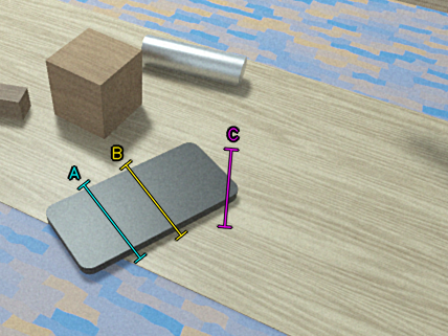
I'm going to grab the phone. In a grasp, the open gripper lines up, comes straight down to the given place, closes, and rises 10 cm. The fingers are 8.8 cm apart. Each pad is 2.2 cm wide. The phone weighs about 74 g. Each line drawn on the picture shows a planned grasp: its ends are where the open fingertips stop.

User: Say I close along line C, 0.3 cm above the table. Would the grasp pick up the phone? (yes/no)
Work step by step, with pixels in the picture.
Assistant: Open fingertips: (224, 226) and (231, 149)
Way in: clear.
The fingers overlap it by 0.6 cm from their tips.
They meet a corner or a slope.
That's too steep for friction to hold.
Answer: no
